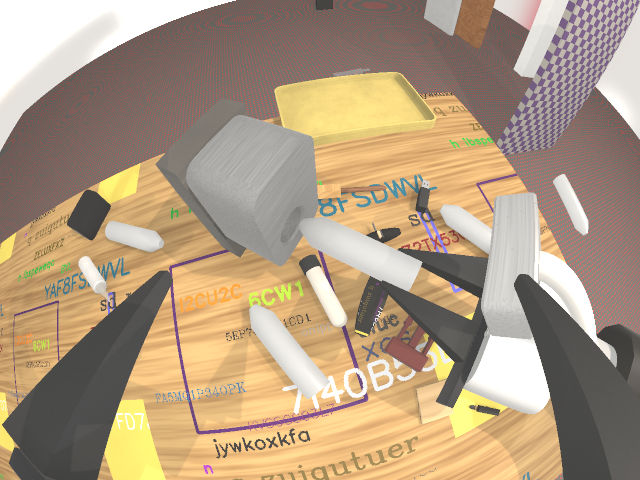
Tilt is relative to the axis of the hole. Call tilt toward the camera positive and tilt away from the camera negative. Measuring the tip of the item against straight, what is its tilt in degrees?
-5°
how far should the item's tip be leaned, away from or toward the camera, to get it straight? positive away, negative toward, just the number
-5°
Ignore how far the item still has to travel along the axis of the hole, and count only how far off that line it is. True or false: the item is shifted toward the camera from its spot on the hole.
False
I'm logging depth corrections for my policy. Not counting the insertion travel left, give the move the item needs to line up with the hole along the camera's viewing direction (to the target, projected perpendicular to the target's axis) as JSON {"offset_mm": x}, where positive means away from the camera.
{"offset_mm": -6.1}
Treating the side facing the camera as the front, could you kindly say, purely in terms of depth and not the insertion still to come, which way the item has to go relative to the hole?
Toward the front
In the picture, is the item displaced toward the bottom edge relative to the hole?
No
